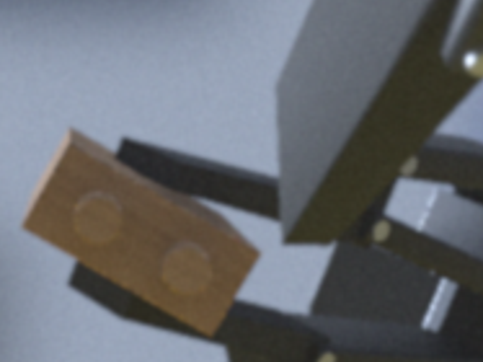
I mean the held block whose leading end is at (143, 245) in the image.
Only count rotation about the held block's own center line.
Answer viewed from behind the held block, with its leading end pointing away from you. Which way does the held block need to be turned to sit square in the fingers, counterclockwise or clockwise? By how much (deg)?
Clockwise, 10 degrees

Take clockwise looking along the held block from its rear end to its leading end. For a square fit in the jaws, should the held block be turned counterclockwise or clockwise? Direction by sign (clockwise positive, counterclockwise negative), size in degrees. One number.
10

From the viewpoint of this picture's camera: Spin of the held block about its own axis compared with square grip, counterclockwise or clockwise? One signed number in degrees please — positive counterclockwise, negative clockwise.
-10

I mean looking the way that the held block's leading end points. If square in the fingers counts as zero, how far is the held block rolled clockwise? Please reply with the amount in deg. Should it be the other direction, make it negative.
-10

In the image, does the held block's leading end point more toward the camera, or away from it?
Toward
